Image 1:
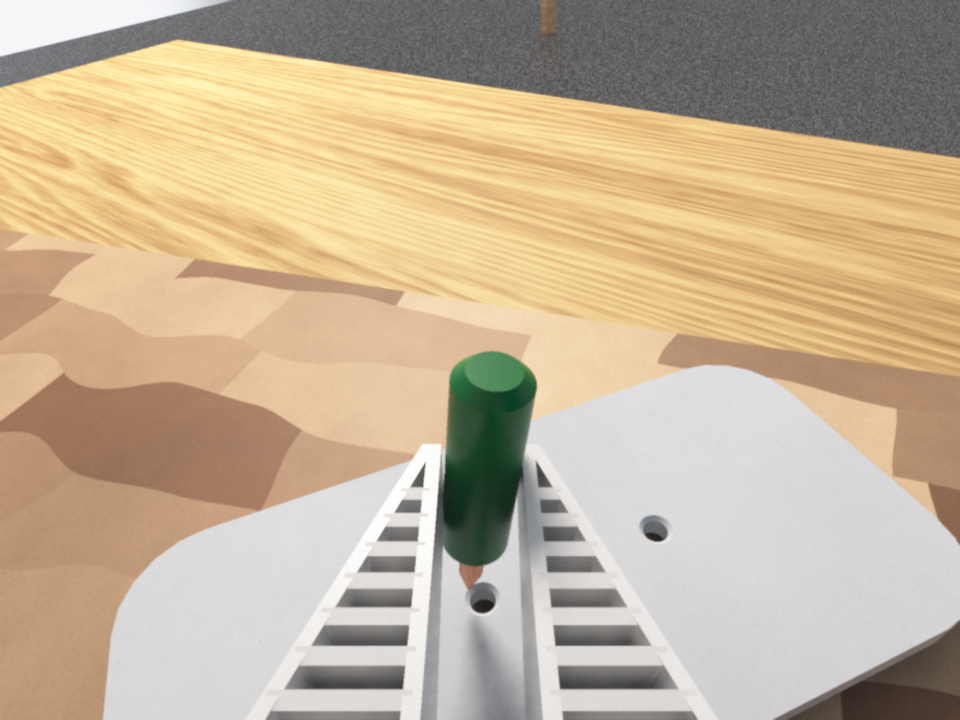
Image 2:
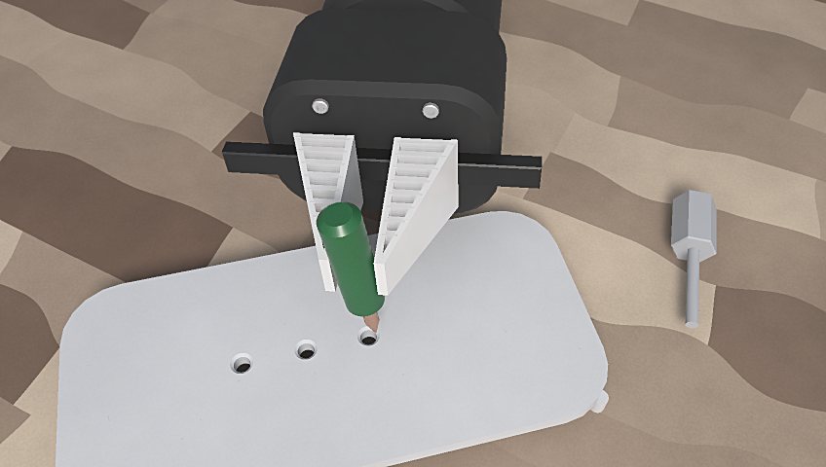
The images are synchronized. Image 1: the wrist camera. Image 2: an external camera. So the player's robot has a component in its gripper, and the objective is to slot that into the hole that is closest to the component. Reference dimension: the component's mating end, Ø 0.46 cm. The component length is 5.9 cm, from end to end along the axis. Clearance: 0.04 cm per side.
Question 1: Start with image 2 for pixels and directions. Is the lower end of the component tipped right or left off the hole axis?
Right

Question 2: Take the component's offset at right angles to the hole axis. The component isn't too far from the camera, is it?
No, it isn't.

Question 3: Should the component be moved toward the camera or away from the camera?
away from the camera

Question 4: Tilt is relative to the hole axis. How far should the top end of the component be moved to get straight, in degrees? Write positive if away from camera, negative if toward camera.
-3°

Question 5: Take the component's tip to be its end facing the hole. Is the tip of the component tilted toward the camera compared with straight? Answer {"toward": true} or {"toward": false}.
{"toward": true}
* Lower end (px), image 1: (468, 588)
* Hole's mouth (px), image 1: (482, 598)
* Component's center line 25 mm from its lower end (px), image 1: (477, 515)
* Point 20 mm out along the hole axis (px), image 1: (475, 543)
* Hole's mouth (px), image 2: (368, 335)
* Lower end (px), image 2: (375, 331)
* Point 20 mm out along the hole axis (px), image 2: (365, 303)
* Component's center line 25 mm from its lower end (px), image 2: (361, 287)
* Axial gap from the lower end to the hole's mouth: 4 mm
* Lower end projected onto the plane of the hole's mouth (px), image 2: (376, 337)
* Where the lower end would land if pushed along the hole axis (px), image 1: (470, 597)
